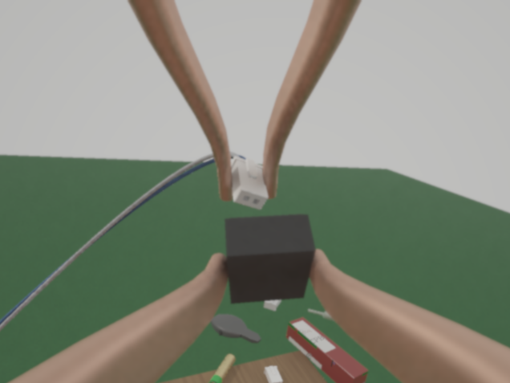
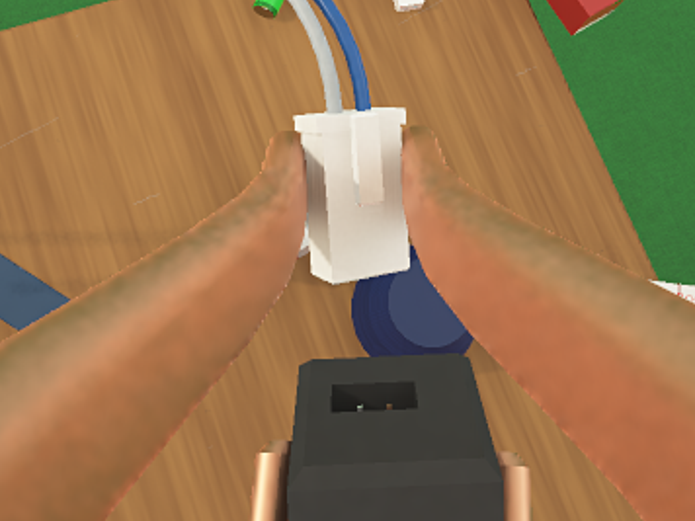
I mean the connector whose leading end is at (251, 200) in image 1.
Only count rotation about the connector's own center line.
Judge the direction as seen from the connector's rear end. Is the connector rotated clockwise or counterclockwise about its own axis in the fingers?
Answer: counterclockwise

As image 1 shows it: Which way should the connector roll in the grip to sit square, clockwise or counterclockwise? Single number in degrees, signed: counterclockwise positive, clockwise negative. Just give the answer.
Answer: 26.1
